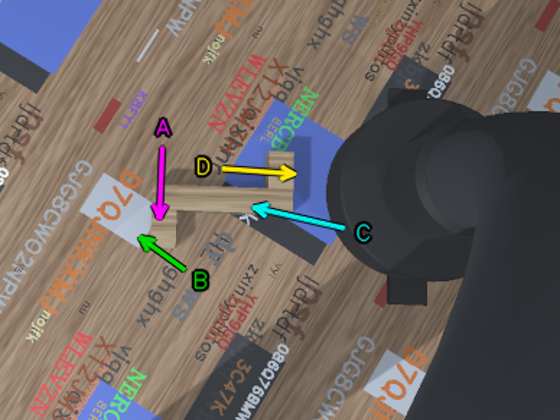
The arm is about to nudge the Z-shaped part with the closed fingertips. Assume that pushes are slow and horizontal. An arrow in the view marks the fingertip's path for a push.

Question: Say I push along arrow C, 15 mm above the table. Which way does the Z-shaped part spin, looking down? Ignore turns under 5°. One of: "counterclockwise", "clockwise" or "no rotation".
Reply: no rotation
